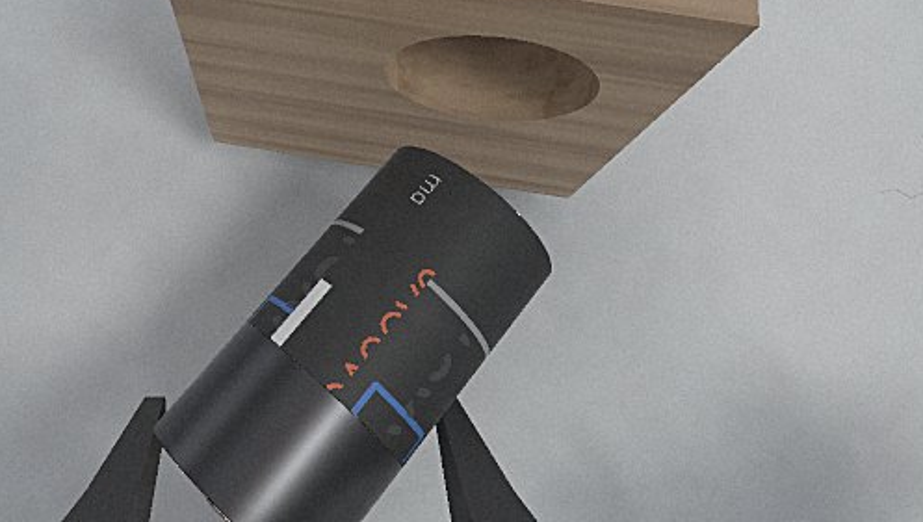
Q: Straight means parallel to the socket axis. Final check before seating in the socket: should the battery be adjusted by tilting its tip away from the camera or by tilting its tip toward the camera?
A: It should be adjusted by tilting its tip 6° toward the camera.
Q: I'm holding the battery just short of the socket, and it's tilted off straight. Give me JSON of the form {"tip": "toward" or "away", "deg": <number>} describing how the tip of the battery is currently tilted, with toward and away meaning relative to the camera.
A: {"tip": "away", "deg": 6}
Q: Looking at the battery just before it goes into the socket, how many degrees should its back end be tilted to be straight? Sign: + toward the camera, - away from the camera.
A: -6°
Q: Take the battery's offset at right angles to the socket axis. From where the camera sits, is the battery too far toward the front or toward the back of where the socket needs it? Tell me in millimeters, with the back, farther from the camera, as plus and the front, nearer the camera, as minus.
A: +18.8 mm
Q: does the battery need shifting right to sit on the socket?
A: yes
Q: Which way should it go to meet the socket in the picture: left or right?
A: Right
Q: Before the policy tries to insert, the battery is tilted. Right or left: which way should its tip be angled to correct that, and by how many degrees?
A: Left, 31 degrees
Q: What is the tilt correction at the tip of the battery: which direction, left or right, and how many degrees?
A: Left, 31°
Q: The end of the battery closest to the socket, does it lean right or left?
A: It leans right.
